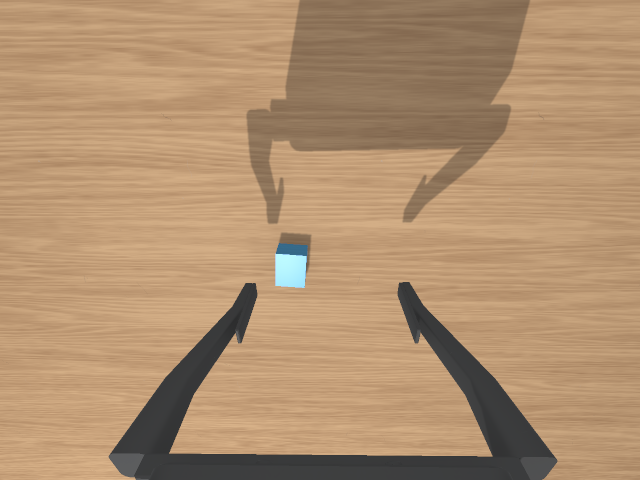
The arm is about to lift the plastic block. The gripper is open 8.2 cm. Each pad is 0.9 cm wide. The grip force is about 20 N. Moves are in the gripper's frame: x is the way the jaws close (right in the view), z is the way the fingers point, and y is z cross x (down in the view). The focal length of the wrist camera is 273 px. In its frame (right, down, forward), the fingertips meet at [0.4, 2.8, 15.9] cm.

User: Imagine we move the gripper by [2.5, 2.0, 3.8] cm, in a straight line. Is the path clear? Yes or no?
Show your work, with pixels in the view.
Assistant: Path of the gripper's tip: [326, 288] to [361, 278]
Height above the table: 4.4 cm to 0.6 cm
After 3.8 cm, a finger hits the plastic block at [294, 285].
Answer: No
